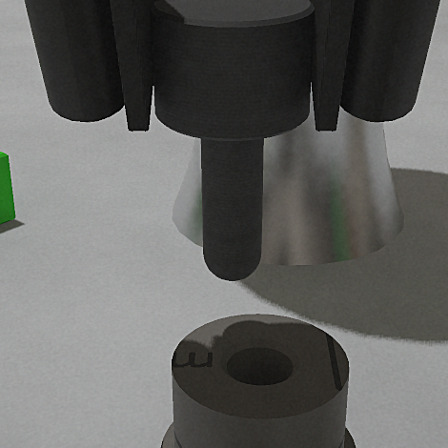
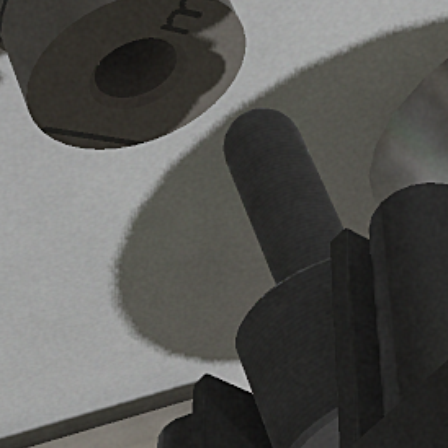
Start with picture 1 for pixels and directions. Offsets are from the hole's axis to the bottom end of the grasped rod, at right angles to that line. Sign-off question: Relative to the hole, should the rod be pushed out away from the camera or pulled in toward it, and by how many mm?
In toward the camera, 8.5 mm

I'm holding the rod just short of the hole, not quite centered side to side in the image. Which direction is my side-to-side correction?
Rightward.

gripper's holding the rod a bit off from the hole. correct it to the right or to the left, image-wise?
to the right

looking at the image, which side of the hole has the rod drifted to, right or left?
left

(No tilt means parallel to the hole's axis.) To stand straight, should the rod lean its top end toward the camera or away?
away

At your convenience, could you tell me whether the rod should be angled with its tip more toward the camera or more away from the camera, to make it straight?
Toward

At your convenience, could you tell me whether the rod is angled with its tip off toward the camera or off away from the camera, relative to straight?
Away
